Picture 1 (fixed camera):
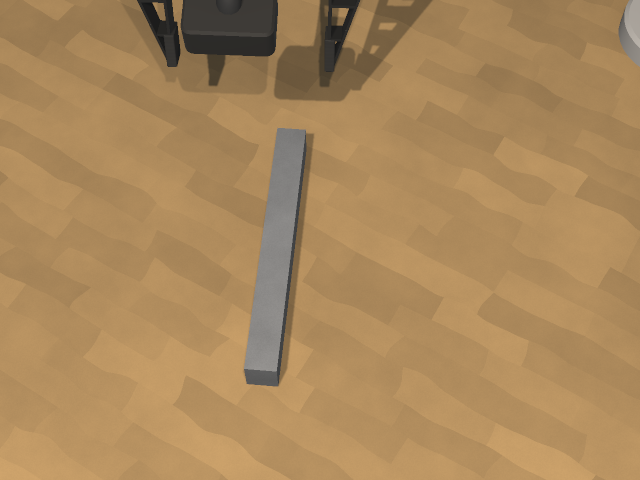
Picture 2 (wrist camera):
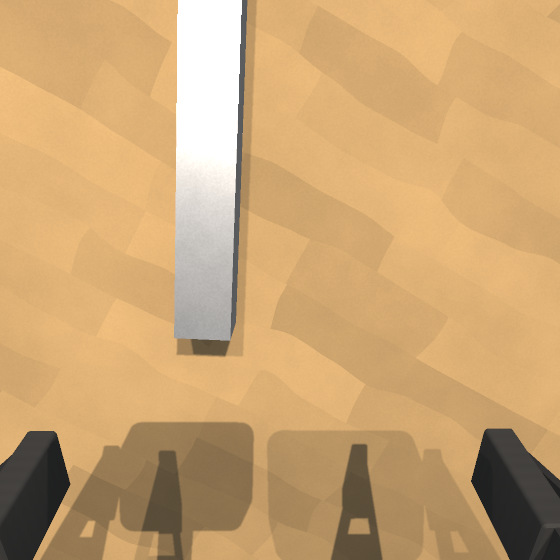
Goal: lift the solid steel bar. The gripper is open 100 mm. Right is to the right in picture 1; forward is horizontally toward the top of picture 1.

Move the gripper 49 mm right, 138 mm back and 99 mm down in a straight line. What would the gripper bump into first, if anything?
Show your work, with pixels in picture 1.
Path of the gripper's tip: (251, 62) to (323, 307)
Height above the table: 87 mm to -13 mm
After 151 mm, a finger hits the table at (241, 261).
Answer: The table
